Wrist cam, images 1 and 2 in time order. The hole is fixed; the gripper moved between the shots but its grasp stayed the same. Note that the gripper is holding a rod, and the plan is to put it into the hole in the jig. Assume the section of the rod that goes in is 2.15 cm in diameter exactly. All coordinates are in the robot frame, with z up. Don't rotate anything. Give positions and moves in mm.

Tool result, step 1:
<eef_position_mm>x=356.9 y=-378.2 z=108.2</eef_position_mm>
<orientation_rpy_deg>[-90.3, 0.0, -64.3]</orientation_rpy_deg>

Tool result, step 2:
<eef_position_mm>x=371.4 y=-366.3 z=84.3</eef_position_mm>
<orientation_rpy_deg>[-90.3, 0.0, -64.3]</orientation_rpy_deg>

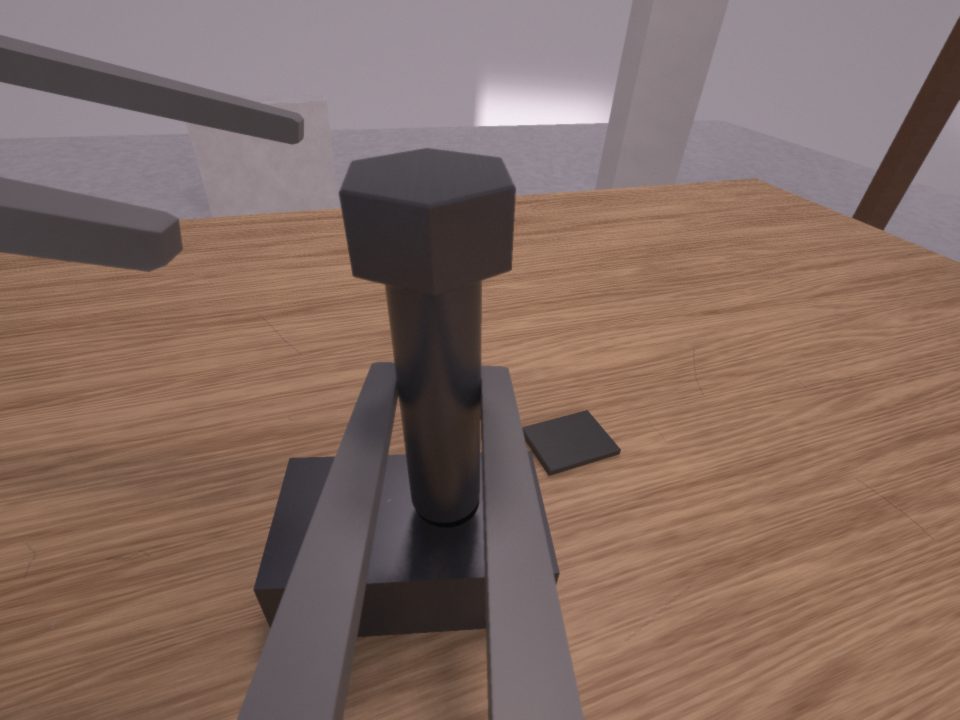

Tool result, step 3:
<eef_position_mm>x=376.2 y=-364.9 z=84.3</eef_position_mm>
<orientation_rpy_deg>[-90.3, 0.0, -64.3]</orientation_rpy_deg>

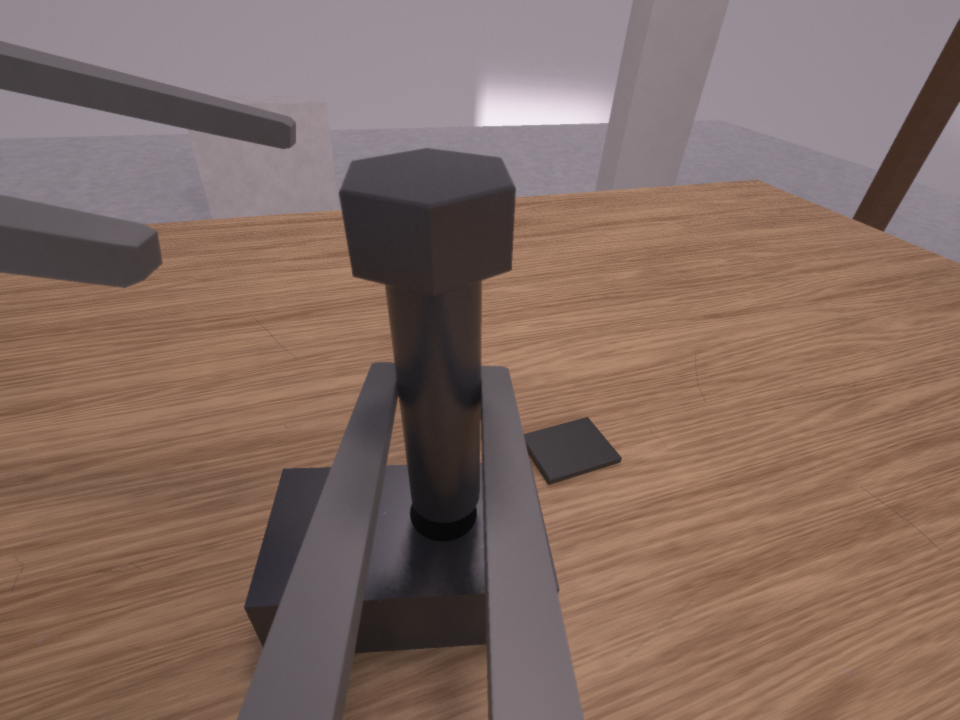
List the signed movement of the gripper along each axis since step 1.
x=19.3 y=13.3 z=-23.9
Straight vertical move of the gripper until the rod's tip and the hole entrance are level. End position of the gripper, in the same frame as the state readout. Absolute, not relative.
x=376.2 y=-364.9 z=77.2
